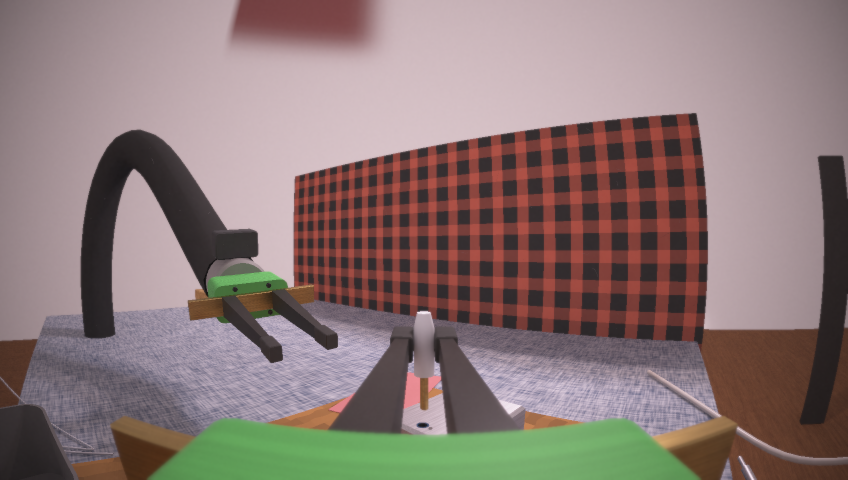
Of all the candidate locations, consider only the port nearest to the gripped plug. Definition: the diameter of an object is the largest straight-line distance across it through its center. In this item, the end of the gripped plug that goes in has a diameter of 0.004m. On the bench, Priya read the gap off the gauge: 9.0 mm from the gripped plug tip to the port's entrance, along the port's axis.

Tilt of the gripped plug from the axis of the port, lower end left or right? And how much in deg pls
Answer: 0°
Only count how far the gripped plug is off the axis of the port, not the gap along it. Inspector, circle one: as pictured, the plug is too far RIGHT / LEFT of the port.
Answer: Right
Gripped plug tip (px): (424,409)
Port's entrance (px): (422,425)
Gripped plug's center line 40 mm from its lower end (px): (423,329)
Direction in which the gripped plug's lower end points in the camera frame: [0.00, 1.00, -0.03]
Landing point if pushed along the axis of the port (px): (424,425)
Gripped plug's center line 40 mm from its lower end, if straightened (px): (424,329)
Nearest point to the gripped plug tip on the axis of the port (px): (422,409)
